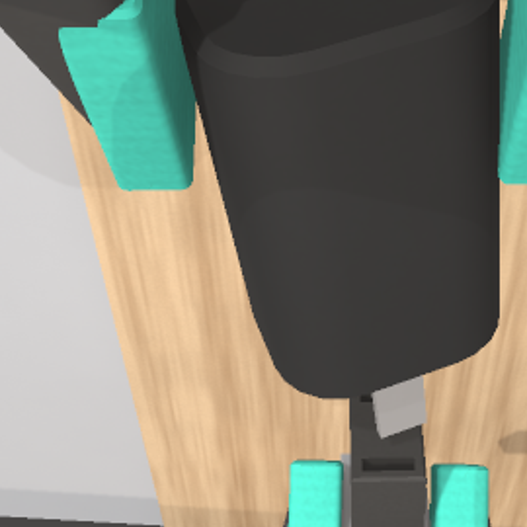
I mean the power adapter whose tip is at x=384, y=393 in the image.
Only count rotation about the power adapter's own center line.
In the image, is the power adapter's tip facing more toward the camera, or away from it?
Away

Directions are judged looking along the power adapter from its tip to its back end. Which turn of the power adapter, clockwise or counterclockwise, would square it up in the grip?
Counterclockwise

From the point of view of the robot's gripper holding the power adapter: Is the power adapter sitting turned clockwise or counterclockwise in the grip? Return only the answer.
Counterclockwise
